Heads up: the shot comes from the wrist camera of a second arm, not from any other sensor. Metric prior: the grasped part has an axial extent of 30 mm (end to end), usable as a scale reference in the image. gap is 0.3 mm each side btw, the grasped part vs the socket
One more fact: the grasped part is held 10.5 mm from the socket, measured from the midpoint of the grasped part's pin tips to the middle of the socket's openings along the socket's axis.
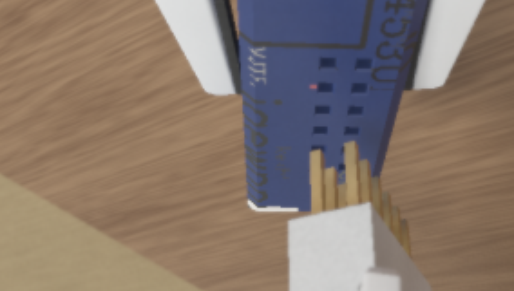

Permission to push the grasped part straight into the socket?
Not yet. Tilt the grasped part's rear end 3° closer to the camera, pivoting on its leading end. Roll it 26° clockwise, as seen from its rear end. Move the grasped part 3.4 mm left and 3.9 mm closer to the camera. Then push it straight in.
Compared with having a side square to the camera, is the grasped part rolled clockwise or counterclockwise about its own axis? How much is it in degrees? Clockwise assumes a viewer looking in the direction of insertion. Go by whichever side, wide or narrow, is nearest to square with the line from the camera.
Counterclockwise, 17°
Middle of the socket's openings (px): [338, 122]
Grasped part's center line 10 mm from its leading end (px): [367, 249]
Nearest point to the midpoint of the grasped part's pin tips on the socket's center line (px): [341, 178]
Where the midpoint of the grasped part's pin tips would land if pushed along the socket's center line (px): [360, 135]
